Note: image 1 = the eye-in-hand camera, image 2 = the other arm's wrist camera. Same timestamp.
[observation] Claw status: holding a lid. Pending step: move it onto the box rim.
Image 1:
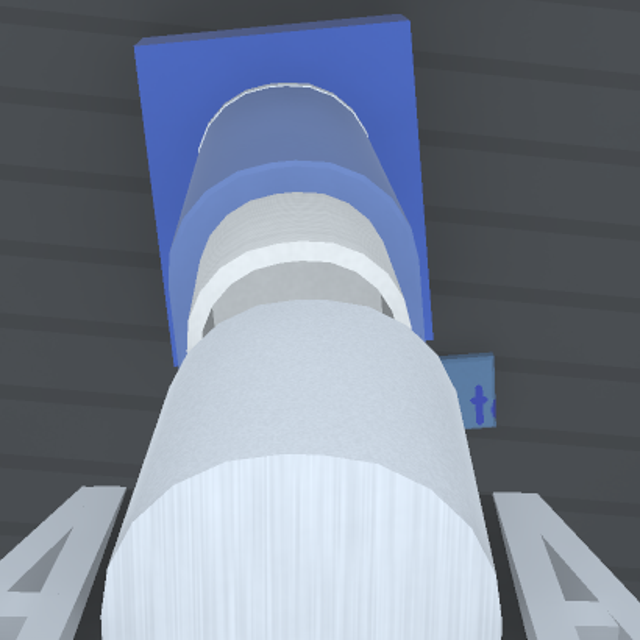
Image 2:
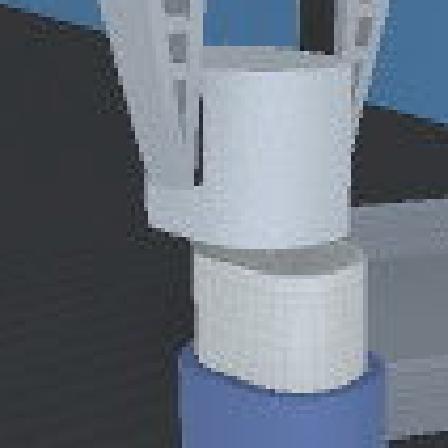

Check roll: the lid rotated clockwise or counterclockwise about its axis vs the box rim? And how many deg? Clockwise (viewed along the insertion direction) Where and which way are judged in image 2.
Clockwise, 6°

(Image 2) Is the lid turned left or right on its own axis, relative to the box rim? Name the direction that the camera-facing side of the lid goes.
Left

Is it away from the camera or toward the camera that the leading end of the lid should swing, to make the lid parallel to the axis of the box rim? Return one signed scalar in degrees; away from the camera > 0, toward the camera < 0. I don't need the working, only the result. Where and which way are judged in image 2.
4

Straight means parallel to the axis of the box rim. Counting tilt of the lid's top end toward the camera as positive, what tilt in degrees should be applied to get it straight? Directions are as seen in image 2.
4°

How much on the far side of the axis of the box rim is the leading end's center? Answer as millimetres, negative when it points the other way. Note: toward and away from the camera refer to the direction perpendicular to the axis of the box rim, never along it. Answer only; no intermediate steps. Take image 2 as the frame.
5.8

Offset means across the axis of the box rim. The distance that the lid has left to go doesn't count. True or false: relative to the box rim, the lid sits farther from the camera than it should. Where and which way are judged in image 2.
True

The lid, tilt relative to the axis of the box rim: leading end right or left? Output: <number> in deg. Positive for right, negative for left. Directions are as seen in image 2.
-1

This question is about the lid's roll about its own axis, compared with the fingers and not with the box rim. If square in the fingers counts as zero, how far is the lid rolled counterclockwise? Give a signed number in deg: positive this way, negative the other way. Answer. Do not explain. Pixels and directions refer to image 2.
0
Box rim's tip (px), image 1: (305, 400)
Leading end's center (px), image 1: (312, 486)
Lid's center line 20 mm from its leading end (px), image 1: (305, 605)
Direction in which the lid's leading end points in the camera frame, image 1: [0.01, -0.26, 0.97]
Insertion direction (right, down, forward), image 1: [-0.05, -0.22, 0.97]
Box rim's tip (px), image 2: (278, 249)
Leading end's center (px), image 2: (247, 225)
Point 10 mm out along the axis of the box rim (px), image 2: (277, 198)
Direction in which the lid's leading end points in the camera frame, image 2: [-0.01, 0.98, 0.22]
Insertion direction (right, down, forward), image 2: [0.01, 0.96, 0.29]
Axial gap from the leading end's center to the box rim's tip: 3.1 mm
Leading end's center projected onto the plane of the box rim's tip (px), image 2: (247, 241)
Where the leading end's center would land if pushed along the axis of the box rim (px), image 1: (310, 473)

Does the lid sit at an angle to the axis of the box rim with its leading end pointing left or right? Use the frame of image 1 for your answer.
Right

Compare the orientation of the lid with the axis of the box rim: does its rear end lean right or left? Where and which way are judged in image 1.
Left
